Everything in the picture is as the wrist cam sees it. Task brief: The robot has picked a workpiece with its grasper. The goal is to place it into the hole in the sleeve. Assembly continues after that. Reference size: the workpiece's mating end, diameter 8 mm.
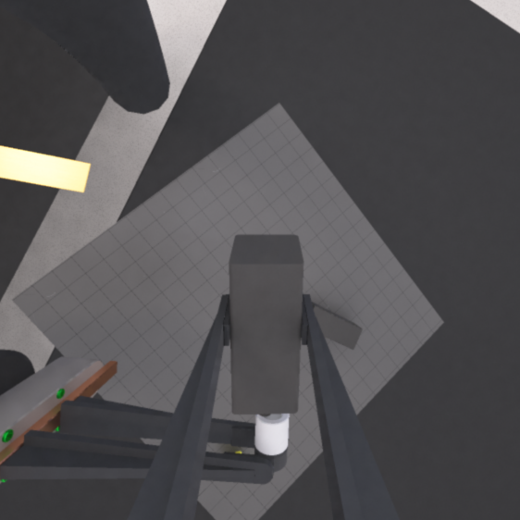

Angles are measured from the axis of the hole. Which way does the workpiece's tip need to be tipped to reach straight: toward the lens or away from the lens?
Toward the lens, by 16.4°.

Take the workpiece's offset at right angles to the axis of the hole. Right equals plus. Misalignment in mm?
-3.6 mm

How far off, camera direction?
8.5 mm too close to the camera.
